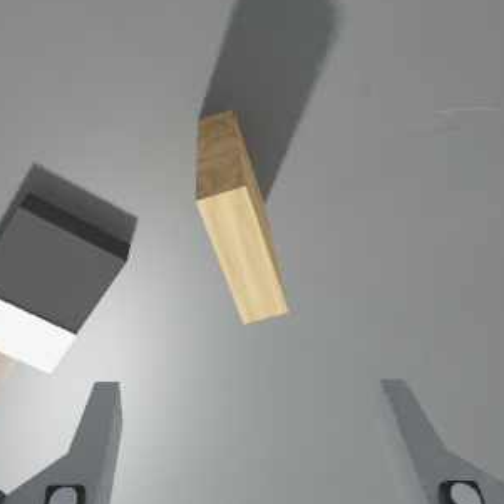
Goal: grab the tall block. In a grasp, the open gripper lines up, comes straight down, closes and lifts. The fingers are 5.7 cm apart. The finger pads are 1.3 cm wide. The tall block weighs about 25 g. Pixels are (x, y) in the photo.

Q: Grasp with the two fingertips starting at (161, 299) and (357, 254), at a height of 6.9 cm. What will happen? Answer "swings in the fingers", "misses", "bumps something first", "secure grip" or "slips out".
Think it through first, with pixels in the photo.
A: Way in: clear.
Between the pads: nothing. They close 0.5 cm short of it.
Answer: misses
